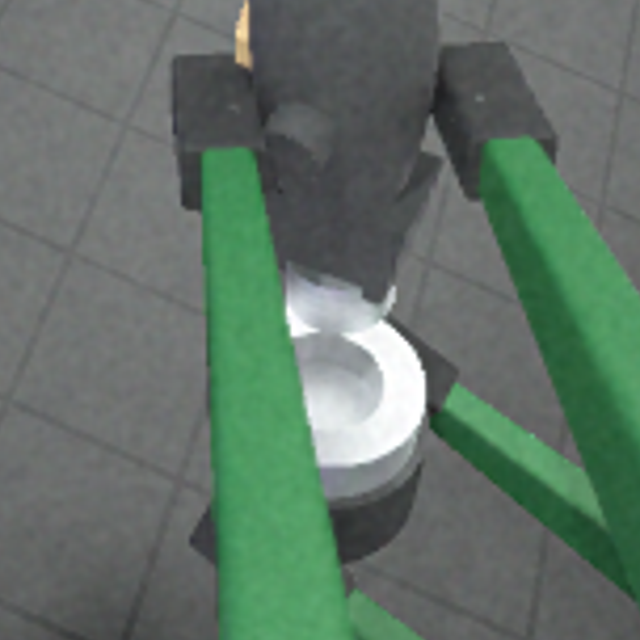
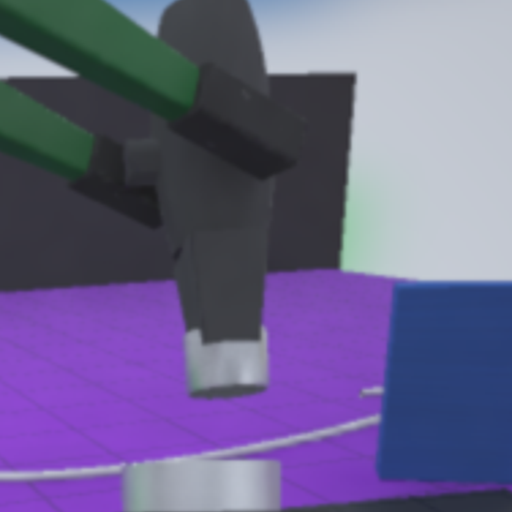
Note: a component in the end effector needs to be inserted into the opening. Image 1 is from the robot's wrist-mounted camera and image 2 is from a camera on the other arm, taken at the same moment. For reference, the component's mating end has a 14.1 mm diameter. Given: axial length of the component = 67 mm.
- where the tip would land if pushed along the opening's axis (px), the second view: x=228, y=464
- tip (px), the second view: x=227, y=392
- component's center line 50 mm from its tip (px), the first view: x=343, y=11
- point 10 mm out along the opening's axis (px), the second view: x=198, y=406
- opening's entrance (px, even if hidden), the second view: x=199, y=464
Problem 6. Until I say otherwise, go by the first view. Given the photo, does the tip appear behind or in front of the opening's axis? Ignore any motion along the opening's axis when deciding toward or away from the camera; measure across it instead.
behind
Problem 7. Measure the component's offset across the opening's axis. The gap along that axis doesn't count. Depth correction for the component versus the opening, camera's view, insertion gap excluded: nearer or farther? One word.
nearer
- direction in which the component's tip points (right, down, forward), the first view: [0.14, 0.69, 0.71]
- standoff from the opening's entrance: 12.4 mm
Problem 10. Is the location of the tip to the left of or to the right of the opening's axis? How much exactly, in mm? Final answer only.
right, 0.4 mm
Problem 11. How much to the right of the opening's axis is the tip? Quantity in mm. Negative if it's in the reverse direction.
0.4
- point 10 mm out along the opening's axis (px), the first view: x=330, y=336
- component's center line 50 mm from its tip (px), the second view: x=209, y=109
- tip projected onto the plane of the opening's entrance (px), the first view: x=331, y=349
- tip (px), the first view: x=338, y=294
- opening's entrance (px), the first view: x=324, y=380
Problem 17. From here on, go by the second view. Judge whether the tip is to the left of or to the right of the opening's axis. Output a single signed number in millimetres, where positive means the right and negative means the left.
4.8
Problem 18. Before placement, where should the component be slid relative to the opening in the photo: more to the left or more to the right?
It should be slid more to the left.
